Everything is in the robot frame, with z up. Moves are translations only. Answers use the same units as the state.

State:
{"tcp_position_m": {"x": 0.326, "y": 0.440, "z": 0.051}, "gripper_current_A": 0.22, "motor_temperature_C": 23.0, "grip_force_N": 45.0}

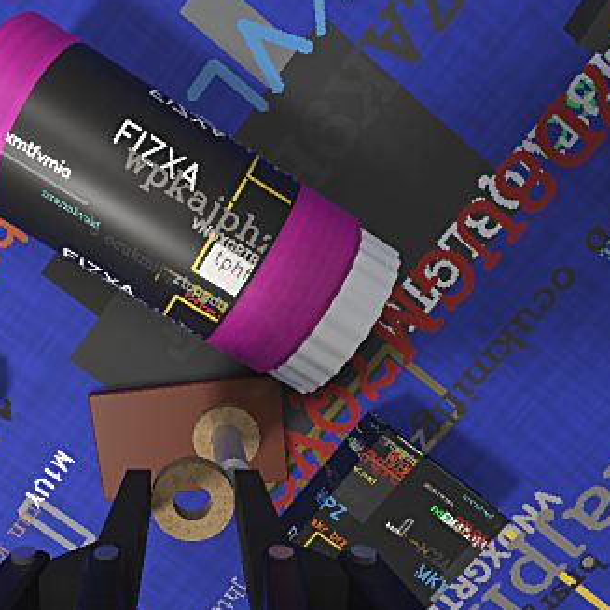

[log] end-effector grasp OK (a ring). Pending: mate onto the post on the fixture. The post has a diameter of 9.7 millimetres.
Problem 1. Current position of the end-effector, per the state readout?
{"x": 0.326, "y": 0.440, "z": 0.051}
